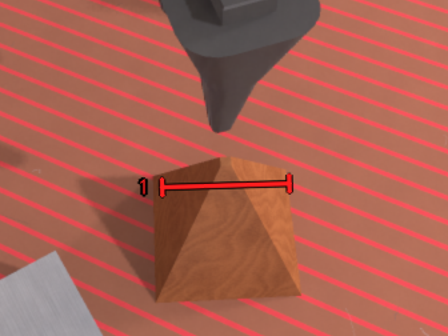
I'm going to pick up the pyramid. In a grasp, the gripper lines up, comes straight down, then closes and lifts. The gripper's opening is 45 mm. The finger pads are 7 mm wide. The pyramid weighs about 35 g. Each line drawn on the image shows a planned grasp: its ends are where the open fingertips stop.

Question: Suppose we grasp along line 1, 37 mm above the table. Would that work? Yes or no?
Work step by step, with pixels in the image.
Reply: Open fingertips: [162, 187] and [289, 183]
Way in: clear.
The fingers overlap it by 17 mm from their tips.
Width at the pads: 19 mm
Once gripped, the pads press on it about 25° from head-on.
Weight: about 35 g
Center of mass: [224, 216], 1 mm horizontally from the middle of where it's gripped
The pads can hold that.
Answer: Yes
